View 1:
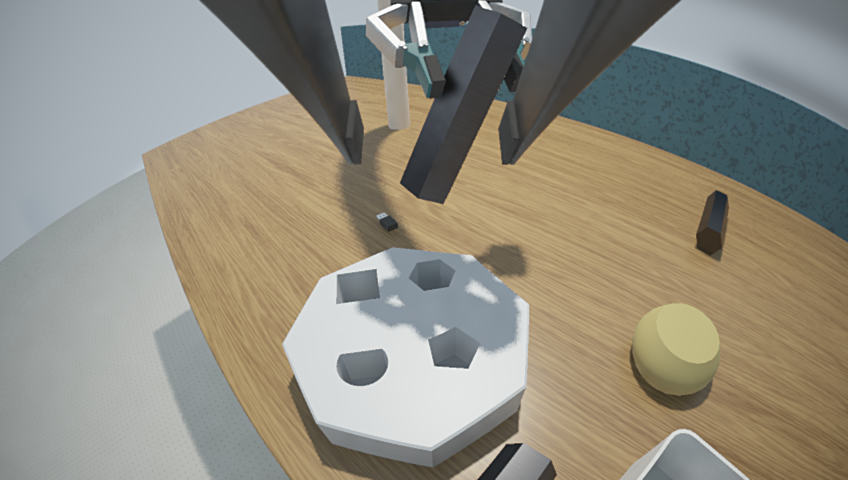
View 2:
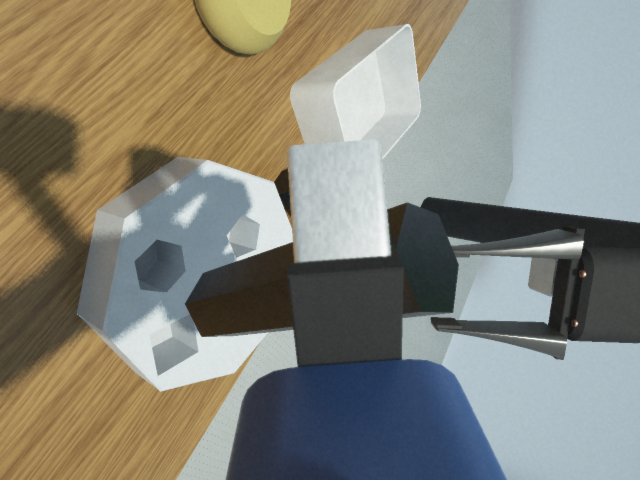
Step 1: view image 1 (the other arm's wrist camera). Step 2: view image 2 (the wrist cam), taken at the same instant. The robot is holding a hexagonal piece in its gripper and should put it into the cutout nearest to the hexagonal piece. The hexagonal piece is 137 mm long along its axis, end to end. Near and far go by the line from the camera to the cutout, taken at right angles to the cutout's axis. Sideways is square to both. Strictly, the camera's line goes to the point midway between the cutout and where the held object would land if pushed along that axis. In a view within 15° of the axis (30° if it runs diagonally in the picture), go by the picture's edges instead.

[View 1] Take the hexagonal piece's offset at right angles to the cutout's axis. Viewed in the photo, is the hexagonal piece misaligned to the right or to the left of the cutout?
Left
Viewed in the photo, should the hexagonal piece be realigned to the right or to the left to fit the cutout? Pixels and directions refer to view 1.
Right
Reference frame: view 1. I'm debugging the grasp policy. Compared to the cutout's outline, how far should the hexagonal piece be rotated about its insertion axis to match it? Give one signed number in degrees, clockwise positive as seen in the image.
4°
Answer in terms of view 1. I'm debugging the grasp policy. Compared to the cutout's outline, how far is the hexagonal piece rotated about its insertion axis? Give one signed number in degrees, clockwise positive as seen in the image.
-4°
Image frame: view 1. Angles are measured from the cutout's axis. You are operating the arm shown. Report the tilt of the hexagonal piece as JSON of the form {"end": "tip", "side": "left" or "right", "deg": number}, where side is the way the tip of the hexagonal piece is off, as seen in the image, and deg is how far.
{"end": "tip", "side": "left", "deg": 25}
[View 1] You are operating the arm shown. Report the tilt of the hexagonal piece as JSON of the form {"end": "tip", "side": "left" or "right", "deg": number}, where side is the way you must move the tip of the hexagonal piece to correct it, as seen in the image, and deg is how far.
{"end": "tip", "side": "right", "deg": 25}
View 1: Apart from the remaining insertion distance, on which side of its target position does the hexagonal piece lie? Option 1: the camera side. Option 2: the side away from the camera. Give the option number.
2
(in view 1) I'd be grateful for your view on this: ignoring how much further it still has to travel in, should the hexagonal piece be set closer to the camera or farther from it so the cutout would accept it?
closer
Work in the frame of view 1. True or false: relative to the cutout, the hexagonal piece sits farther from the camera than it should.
True
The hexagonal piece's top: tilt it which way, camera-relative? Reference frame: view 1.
Toward the camera.
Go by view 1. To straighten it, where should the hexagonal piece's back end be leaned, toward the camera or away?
It should be leaned toward the camera.
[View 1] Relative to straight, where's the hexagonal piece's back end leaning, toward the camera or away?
It's leaning away from the camera.
